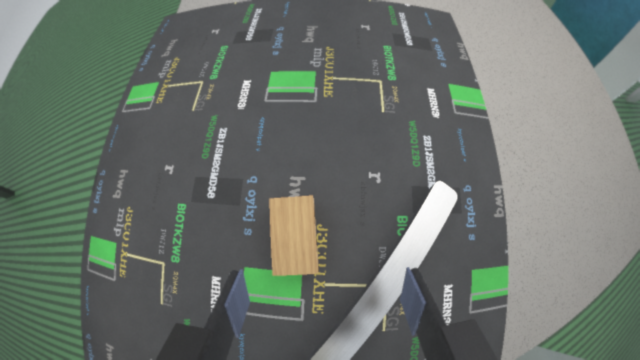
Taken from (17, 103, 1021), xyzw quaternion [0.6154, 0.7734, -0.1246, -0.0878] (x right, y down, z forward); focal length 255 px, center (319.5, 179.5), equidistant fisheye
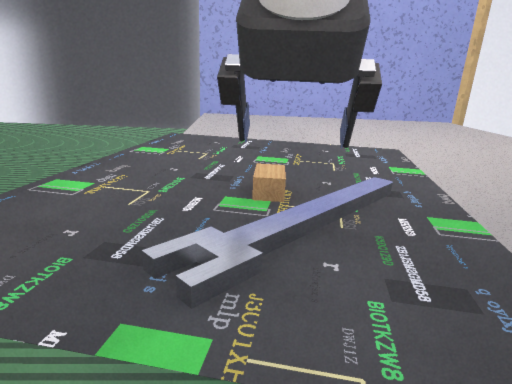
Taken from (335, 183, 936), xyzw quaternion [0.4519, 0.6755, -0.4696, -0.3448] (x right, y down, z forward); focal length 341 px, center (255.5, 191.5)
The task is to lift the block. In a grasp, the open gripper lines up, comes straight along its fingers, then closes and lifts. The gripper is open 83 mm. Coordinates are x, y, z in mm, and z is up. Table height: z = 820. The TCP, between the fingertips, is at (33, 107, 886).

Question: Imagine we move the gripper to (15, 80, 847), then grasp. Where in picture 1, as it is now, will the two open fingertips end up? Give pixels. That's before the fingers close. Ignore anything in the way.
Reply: (234, 245) and (353, 246)

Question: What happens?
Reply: It's held firmly, and lifts cleanly.

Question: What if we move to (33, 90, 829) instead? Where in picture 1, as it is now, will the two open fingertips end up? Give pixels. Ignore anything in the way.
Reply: (248, 272) and (358, 273)

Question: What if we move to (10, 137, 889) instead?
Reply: (311, 261) and (460, 251)

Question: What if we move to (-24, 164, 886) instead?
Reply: (374, 209) and (497, 203)

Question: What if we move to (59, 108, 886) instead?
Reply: (238, 330) and (393, 330)

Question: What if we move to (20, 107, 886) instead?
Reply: (252, 263) and (407, 261)

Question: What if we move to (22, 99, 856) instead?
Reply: (252, 263) and (380, 262)

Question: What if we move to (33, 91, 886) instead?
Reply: (219, 277) and (374, 279)

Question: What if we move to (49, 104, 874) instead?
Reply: (242, 308) and (385, 309)
